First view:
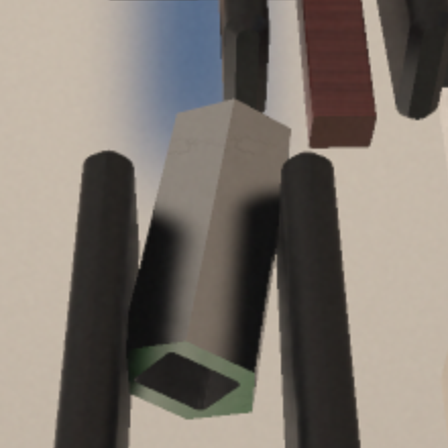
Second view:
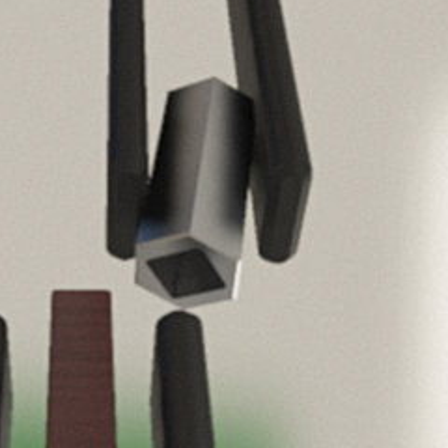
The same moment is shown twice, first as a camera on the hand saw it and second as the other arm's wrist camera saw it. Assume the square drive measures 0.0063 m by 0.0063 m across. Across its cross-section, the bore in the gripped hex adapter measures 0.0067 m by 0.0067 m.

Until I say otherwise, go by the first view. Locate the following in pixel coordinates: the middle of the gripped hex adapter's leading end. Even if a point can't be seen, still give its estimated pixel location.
(233, 140)
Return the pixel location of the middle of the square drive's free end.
(342, 132)
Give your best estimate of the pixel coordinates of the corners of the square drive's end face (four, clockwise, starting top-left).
(312, 116), (377, 115), (370, 147), (308, 148)
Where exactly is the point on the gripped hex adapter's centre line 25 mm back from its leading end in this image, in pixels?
(188, 373)
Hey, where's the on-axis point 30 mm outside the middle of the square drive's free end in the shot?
(374, 439)
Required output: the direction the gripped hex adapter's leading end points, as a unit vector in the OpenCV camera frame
[0.18, -0.67, 0.72]
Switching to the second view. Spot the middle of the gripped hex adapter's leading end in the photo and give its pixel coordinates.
(186, 274)
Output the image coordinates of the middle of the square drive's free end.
(81, 312)
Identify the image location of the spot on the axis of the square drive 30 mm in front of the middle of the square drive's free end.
(81, 156)
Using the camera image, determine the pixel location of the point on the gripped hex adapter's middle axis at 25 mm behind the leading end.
(209, 120)
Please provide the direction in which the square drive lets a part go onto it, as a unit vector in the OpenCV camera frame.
[-0.01, 0.54, -0.84]
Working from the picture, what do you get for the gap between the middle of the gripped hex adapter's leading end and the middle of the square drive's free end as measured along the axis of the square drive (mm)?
3 mm
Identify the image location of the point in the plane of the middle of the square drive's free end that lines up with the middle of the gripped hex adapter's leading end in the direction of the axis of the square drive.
(188, 289)
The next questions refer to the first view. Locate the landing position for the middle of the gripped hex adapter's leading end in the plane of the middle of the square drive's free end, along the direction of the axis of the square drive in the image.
(232, 117)
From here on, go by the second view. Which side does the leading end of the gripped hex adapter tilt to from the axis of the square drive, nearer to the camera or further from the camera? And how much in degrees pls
Further, 9 degrees
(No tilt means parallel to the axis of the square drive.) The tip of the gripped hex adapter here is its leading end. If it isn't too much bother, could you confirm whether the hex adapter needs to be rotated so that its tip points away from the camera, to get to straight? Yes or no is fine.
No
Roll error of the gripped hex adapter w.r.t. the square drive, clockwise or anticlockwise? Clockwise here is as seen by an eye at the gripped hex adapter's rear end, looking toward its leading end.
Clockwise
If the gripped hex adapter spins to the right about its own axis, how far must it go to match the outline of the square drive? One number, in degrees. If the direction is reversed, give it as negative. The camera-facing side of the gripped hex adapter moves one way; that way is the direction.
29
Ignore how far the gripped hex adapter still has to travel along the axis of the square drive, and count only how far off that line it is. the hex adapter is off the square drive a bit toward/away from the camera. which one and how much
toward, 2 mm
